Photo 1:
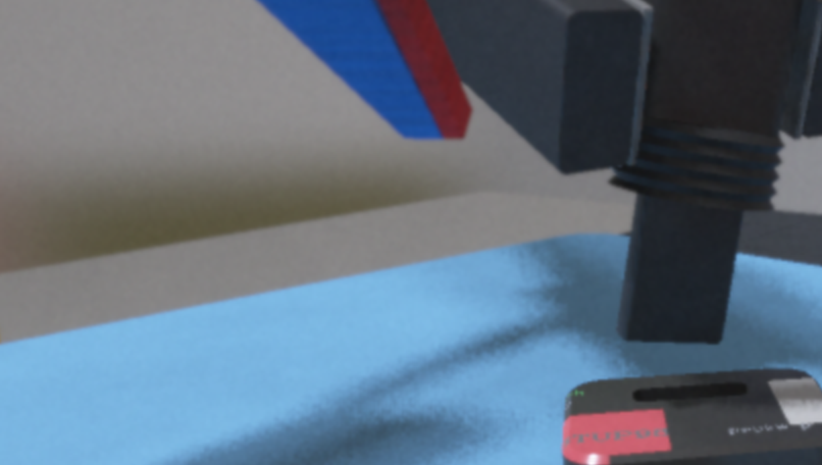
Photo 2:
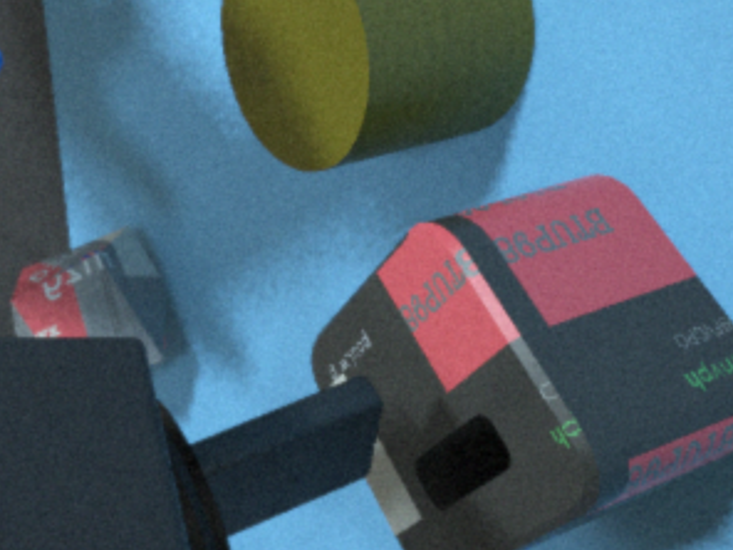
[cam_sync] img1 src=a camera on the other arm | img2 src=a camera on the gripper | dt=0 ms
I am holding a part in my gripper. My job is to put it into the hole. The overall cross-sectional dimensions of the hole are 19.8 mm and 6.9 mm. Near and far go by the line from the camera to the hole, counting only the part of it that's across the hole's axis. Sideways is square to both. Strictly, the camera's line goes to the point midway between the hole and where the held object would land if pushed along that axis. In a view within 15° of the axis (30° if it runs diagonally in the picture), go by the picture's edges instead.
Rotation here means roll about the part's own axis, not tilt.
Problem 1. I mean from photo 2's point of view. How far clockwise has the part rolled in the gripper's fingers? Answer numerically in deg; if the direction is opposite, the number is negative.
12
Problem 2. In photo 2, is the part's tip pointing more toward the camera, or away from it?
away
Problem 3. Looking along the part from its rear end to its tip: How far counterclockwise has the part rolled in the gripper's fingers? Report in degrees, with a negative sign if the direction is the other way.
-12
